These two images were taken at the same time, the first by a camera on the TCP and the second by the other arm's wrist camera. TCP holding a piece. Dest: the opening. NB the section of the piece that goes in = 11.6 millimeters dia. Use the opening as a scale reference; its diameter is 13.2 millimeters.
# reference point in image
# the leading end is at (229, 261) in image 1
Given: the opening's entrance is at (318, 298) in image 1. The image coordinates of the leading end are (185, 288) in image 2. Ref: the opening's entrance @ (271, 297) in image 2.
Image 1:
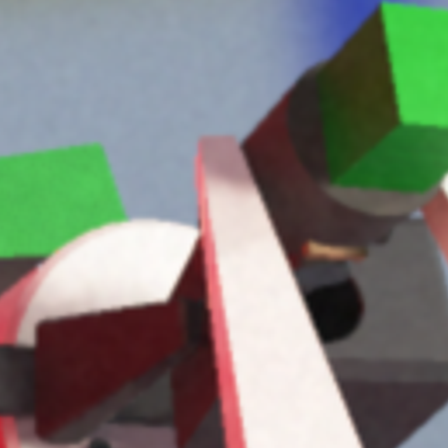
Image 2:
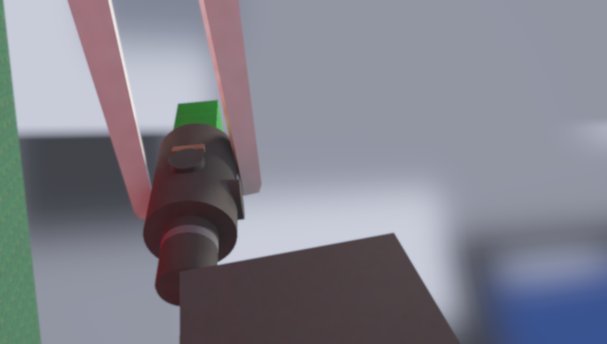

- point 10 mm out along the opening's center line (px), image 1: (339, 268)
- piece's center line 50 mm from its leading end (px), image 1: (394, 108)
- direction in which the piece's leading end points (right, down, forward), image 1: [-0.22, 0.49, 0.84]
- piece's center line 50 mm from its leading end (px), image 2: (200, 142)
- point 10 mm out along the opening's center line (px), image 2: (263, 261)
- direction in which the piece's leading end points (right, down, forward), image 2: [0.11, 0.60, -0.80]
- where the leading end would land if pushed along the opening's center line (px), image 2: (186, 320)
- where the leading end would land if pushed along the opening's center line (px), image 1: (216, 285)
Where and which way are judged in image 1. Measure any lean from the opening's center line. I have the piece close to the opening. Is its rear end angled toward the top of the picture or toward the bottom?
Bottom
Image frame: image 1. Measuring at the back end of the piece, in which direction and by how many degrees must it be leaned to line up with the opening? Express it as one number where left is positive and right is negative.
+6.0°
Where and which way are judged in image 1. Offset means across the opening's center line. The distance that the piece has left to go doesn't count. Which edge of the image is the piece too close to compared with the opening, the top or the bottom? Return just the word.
top
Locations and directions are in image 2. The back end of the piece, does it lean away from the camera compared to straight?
No
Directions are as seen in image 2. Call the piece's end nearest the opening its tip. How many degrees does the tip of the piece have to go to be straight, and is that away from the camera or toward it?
6.8°, toward the camera
